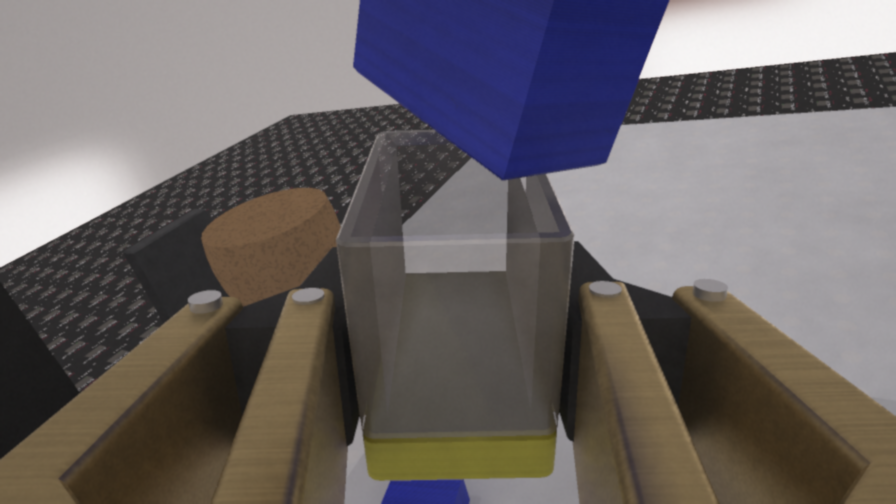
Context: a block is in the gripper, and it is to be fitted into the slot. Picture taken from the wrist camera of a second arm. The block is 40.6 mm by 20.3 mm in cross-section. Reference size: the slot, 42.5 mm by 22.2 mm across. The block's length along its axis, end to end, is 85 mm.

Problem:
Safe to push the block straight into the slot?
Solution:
Not yet. Tilt the block's back end 13.0° left and 5.7° away from the camera, pivoting on its leading end. Twist it 35.9° clockwise, as seen from its back end. Shift the block 0.27 cm left and 0.23 cm toward the camera. Then push it straight in.
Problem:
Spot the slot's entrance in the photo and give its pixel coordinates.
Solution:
[453, 171]
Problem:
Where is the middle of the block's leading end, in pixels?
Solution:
[468, 115]
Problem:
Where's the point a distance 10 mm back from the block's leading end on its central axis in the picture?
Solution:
[483, 52]
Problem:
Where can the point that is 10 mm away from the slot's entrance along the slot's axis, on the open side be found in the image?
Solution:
[451, 109]
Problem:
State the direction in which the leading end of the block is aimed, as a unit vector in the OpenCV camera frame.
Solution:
[-0.20, 0.81, 0.55]
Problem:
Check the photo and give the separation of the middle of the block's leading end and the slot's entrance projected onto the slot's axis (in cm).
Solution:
0.83
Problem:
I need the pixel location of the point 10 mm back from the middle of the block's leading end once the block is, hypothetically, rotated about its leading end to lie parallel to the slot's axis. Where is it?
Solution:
[468, 49]
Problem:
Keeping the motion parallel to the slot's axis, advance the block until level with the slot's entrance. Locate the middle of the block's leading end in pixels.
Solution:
[469, 166]
